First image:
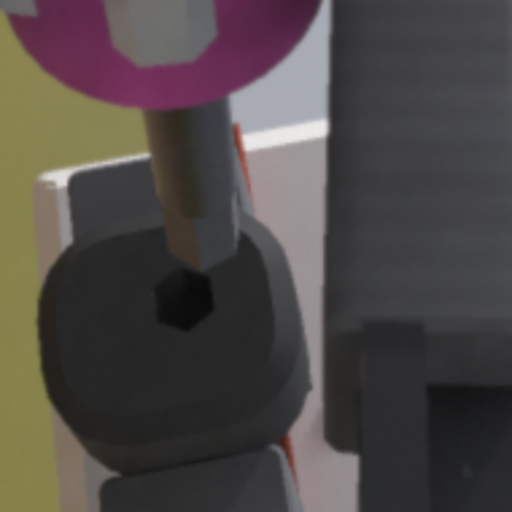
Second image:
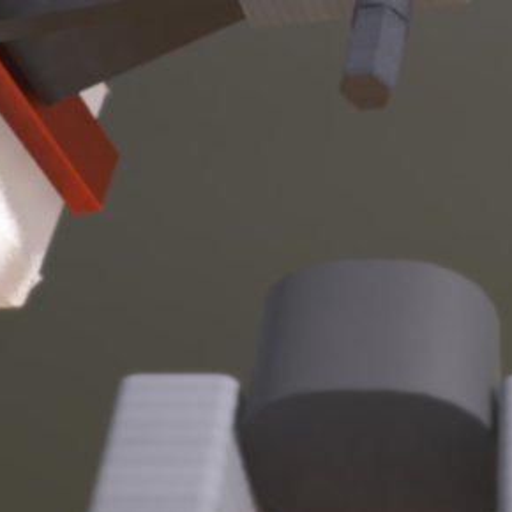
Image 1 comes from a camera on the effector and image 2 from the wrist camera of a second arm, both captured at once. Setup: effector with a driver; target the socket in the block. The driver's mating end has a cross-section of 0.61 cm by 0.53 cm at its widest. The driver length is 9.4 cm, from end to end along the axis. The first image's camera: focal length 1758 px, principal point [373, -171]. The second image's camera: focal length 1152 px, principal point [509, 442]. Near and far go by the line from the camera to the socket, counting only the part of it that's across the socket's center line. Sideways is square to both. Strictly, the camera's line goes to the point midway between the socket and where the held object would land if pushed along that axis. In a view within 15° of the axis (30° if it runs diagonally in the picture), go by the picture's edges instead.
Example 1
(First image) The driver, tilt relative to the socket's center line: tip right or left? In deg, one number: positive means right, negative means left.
-5
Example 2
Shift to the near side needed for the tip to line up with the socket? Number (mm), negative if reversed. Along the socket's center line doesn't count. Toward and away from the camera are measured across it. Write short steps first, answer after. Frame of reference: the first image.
The first image: tip at [204, 236], socket at [183, 299]
The second image: tip at [366, 91], socket at [396, 322]
Let g be the gap along the axis, d the offset away from the first image's camera, and s the offset to the right in the first image
s ≈ 3.6 mm
In the first image it looks 3.7 mm out along the axis: 0.32 g + 0.95 d - 0.03 s = 3.7
In the second image it looks 23.2 mm out along the axis: 0.75 g - 0.06 d + 0.66 s = 23.2
Solving: g = 27.3 mm, d = -5.2 mm
=> -5.2
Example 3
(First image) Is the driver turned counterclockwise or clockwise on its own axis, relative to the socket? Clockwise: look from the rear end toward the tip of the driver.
clockwise
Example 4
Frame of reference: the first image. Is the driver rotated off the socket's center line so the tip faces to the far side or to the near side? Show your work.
If it were straight, the driver would be seen about 20° from end-on
It's seen about 24° from end-on
Its rear end leans 24 - 20 = 4° to the far side, so its tip points to the near side
=> near side
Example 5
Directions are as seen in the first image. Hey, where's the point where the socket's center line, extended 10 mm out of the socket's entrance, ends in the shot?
[168, 265]
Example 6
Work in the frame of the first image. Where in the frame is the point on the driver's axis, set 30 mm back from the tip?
[177, 46]
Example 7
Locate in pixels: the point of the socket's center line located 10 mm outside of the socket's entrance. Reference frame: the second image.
[402, 245]
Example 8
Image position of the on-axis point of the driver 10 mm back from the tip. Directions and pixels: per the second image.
[379, 27]
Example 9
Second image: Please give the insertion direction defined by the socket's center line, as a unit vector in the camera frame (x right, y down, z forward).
[0.00, 0.81, -0.58]
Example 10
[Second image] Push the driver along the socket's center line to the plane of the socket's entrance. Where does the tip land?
[343, 287]
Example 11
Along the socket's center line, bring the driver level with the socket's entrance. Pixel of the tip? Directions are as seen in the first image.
[239, 334]
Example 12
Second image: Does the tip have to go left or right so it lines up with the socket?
right
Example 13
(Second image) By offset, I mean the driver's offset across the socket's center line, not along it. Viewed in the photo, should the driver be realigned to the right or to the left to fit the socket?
Right
